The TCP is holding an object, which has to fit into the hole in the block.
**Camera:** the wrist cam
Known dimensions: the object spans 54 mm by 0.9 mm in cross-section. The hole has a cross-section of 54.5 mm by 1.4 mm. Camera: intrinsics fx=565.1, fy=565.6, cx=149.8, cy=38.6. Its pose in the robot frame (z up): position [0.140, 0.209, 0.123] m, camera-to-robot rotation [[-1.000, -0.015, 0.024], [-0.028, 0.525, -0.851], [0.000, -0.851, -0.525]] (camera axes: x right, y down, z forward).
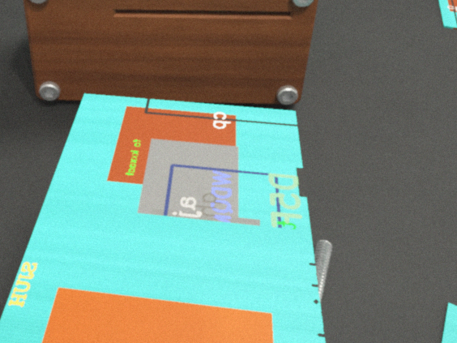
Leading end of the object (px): [187, 103]
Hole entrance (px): [202, 14]
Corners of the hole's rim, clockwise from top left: [117, 11], [288, 13], [287, 17], [118, 15]
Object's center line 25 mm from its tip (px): [178, 174]
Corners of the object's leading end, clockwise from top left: [89, 93], [289, 110], [289, 112], [89, 96]
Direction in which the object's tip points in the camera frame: [0.13, -0.53, 0.84]
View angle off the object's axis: 39 degrees
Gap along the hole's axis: 38.8 mm
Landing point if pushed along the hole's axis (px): [184, 26]
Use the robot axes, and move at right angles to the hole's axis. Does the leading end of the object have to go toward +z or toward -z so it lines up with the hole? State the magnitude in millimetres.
4.5 mm +z
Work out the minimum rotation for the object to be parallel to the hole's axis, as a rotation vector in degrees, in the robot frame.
[1, 0, 6]
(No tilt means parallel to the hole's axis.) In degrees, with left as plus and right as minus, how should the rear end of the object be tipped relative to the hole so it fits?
-6°
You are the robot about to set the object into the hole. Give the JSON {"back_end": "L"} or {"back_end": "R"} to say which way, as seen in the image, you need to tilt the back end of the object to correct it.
{"back_end": "R"}
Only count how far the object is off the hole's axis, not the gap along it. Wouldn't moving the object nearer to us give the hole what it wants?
Yes
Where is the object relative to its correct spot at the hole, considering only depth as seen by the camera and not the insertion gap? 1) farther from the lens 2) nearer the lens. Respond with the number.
1
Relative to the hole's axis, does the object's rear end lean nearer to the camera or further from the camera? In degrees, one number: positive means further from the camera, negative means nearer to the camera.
0
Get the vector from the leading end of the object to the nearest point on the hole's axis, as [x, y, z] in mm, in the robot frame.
[-5.6, 0.0, 4.5]
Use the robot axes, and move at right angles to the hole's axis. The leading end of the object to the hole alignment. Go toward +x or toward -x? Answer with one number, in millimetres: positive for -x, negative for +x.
5.6
